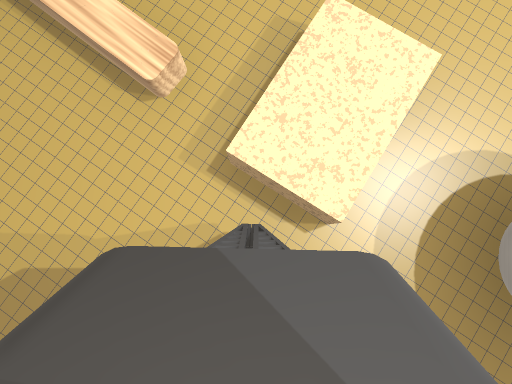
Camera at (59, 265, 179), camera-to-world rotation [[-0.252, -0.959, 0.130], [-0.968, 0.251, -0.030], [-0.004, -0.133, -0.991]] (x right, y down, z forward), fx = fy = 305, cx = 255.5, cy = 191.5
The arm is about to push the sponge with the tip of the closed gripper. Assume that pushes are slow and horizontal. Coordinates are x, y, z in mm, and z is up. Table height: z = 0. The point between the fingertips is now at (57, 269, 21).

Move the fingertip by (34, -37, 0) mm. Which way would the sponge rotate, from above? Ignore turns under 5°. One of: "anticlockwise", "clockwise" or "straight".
straight

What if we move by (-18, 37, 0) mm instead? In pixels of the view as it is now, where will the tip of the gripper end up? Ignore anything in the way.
(187, 291)

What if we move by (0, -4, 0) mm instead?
(259, 236)

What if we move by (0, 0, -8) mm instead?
(251, 238)
